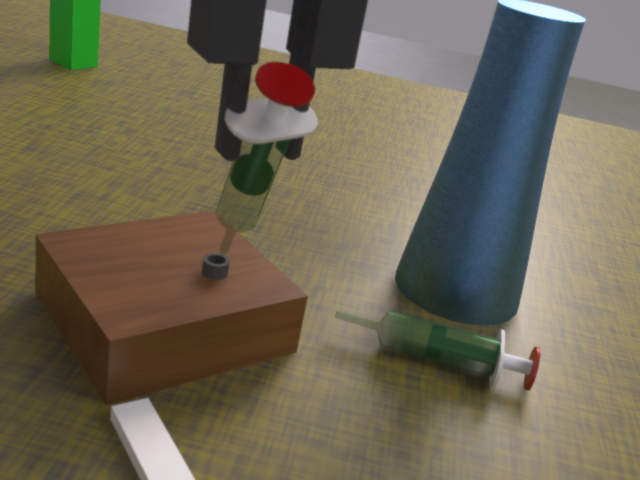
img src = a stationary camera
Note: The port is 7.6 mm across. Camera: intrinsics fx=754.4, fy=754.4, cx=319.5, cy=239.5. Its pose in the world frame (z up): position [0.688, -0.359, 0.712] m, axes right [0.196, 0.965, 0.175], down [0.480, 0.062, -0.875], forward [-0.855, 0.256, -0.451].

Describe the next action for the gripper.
Tilt the held syringe's rear end 8 deg left and 22 deg farther from the camera, pivoting on its tip. Shift the held syringe 2.3 mm left and 5.3 mm farther from the camera. Then push it straight in.

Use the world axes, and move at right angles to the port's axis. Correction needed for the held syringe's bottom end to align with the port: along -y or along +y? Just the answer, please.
-y

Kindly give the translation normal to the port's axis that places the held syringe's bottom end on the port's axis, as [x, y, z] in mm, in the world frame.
[-5.6, -1.5, 0.0]

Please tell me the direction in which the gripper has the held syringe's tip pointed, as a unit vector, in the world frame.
[-0.39, -0.08, -0.92]

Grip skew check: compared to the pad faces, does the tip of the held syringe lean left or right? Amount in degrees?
Right, 2 deg
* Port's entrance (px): (216, 259)
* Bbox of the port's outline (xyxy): [207, 254, 225, 264]
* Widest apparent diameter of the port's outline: 19 px
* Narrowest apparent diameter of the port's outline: 9 px
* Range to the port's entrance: 30.8 cm
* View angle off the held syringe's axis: 40 deg
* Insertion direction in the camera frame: [-0.18, 0.87, 0.45]
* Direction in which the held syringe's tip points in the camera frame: [-0.31, 0.61, 0.73]
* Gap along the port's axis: 7.1 mm
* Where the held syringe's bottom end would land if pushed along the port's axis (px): (221, 266)
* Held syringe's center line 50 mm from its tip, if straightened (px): (239, 132)
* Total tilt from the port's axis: 24 deg
